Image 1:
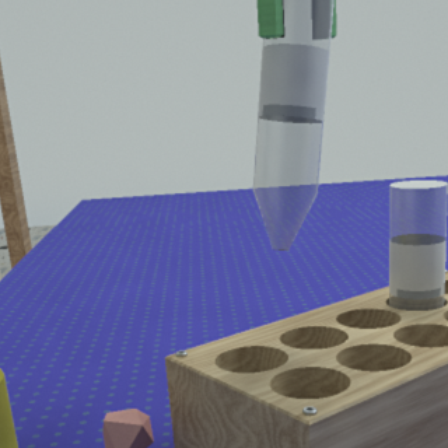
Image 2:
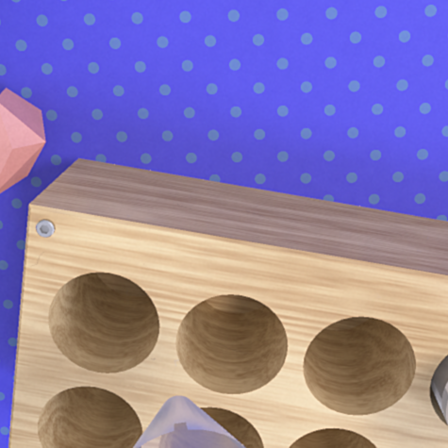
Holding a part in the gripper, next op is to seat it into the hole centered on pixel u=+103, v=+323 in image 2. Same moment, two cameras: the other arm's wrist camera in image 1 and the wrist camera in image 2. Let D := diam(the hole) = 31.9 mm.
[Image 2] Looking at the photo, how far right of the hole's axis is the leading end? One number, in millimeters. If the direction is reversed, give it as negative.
23.8
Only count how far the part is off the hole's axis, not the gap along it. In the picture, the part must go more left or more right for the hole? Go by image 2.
More left
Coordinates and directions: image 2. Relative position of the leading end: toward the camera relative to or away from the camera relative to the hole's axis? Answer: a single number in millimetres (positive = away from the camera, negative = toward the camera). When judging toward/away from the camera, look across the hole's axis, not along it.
-10.8
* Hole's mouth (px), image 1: [251, 358]
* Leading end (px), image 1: [280, 249]
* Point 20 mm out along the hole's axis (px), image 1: [248, 314]
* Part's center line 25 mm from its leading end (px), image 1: [285, 191]
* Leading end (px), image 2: [177, 409]
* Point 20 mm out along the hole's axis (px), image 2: [86, 362]
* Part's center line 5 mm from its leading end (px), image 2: [179, 424]
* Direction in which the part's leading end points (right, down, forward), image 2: [-0.14, -0.27, 0.95]
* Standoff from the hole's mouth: 42.2 mm
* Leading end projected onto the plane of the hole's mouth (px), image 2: [195, 316]
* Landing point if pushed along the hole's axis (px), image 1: [284, 340]
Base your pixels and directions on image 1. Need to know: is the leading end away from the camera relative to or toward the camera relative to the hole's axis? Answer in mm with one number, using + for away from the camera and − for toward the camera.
21.3
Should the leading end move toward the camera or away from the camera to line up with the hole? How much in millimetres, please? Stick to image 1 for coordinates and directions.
21.3 mm toward
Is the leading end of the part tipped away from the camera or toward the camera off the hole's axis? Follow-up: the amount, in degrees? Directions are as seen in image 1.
7.6° toward
